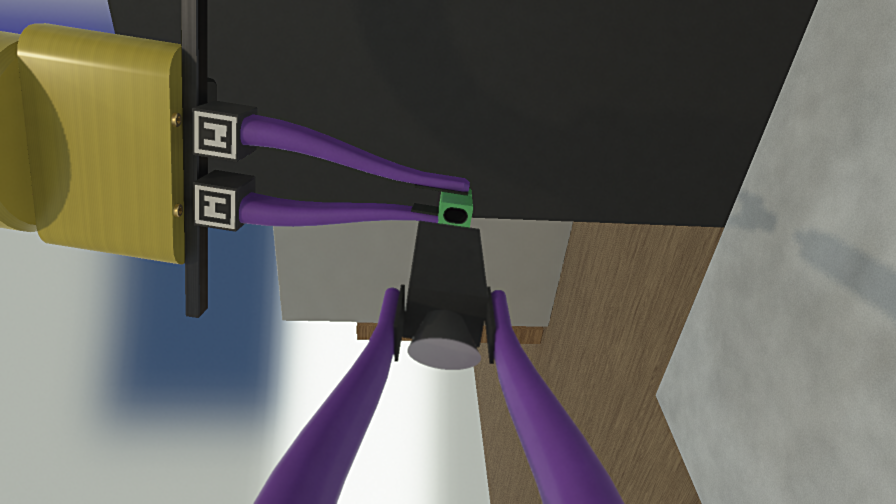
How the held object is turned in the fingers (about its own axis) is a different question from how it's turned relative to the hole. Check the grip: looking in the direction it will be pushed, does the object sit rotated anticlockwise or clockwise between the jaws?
It sits rotated clockwise between the jaws.

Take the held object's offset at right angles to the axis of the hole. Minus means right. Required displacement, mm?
-3 mm

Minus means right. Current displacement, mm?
3 mm

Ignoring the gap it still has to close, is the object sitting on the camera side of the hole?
Yes

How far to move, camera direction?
3 mm away from the camera.
